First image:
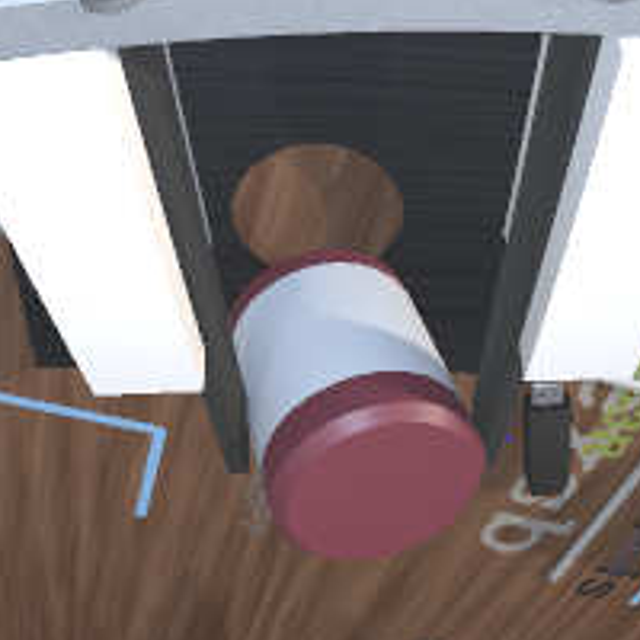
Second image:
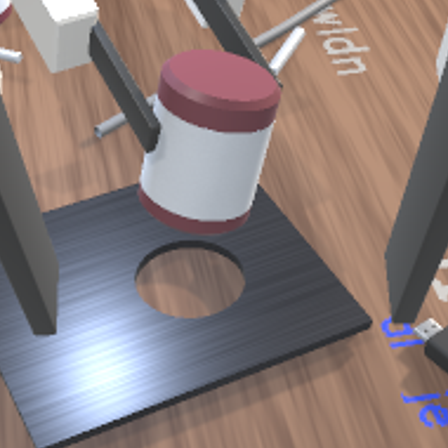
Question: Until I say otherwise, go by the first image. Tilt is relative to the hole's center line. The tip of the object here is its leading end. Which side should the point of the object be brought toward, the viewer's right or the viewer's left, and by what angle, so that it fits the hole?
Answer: The viewer's right, 13.9°

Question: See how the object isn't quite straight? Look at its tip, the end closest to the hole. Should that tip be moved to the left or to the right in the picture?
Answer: Right

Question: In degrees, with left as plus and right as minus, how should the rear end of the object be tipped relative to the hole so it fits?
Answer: +13.9°

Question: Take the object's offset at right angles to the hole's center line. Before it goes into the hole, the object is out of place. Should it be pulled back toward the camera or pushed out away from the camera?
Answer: Pulled back

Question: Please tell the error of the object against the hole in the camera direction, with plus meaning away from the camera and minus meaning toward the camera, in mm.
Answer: +1.8 mm

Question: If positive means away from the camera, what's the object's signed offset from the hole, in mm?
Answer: +1.8 mm

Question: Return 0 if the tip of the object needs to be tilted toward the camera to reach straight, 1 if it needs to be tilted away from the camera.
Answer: 0

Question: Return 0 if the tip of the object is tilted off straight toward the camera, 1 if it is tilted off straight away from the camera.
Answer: 1

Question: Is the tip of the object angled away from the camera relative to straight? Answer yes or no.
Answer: yes
